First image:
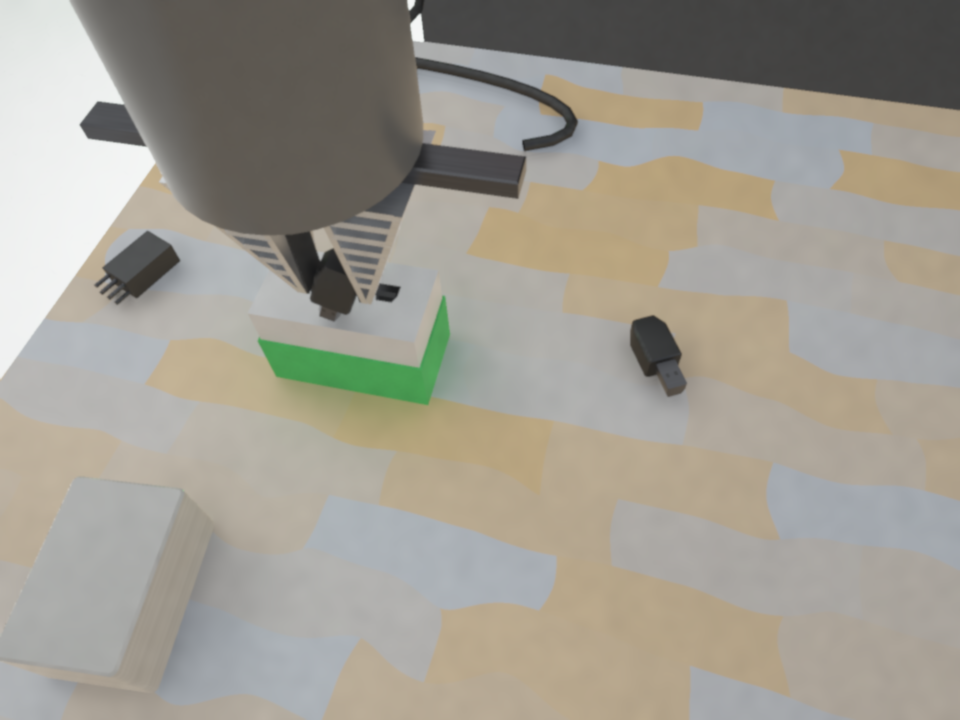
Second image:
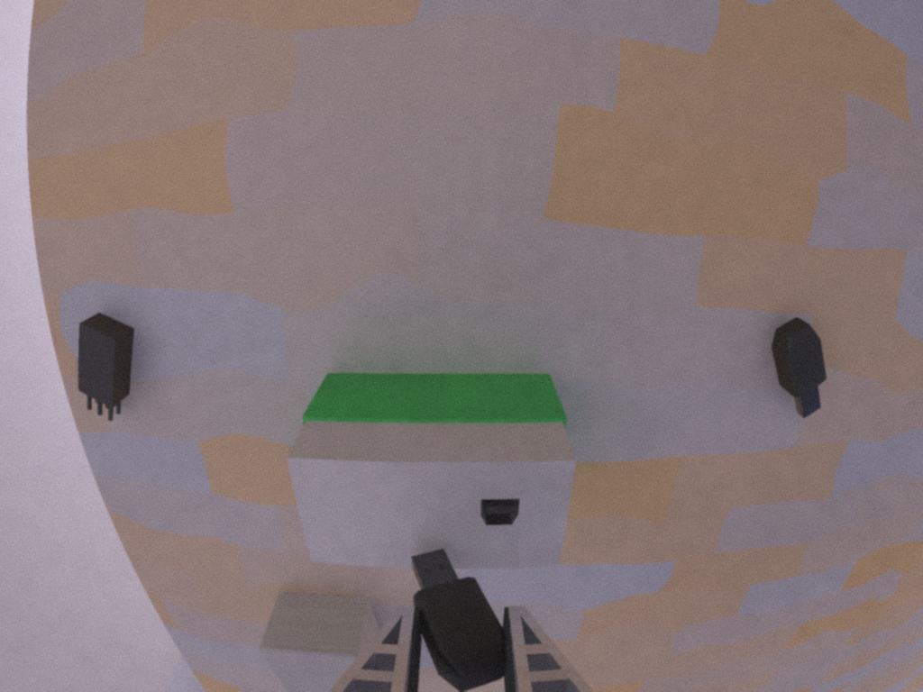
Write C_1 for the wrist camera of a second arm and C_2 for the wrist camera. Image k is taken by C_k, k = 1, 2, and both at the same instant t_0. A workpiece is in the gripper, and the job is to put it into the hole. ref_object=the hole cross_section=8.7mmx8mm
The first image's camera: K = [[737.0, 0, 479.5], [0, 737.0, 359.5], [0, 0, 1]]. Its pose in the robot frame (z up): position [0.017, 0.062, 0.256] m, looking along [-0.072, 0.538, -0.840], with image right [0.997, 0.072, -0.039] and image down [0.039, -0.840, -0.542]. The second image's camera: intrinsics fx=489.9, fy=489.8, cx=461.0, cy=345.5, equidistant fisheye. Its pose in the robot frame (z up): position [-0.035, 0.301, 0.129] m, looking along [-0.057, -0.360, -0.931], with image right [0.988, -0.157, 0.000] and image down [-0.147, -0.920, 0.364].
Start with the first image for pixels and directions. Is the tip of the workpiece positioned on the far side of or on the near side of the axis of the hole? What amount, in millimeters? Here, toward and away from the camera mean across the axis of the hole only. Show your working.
The first image: tip at (329, 311), hole at (386, 293)
The second image: tip at (427, 561), hole at (499, 512)
Let g be the gap along the axis, d the offset away from the first image's camera, and s the offset to the right in the first image
s ≈ -21.5 mm
In the first image it looks -1.9 mm out along the axis: 0.63 g + 0.77 d + 0.05 s = -1.9
In the second image it looks 10.5 mm out along the axis: 0.66 g - 0.69 d - 0.31 s = 10.5
Solving: g = 2.5 mm, d = -3.1 mm
=> Near side, 3.1 mm
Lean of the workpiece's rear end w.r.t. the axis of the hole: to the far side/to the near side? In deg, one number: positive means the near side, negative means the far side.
14
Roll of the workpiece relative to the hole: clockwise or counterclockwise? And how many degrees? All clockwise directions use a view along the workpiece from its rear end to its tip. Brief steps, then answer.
Across its tip, its midline runs from (319, 307) to (340, 315)
Matched to the hole, that would run from (319, 307) to (340, 315)
So it's rolled about 0°
=> 0 degrees
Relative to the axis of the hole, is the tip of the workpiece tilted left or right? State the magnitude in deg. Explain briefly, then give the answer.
Tip at (329, 311)
30 mm back along its center line: (341, 268)
If it were straight, that would be at (310, 255)
The difference has a component of 26.4 px right
At about 3.12 px/mm, that's 26.4 / 3.12 = 8.5 mm
Its rear end leans asin(8.5 / 30) = 16° that way, so its tip points left
=> Left, 16 degrees
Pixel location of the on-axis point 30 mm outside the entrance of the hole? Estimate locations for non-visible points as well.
(373, 237)
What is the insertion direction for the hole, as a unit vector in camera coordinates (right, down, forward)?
[0.04, 0.54, 0.84]
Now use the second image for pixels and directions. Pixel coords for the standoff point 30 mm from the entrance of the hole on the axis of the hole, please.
(509, 616)
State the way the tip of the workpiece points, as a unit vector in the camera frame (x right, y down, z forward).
[-0.36, -0.39, 0.85]
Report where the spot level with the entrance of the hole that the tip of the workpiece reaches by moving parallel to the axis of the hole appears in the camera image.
(428, 554)
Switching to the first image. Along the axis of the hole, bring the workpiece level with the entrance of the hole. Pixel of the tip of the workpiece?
(331, 315)
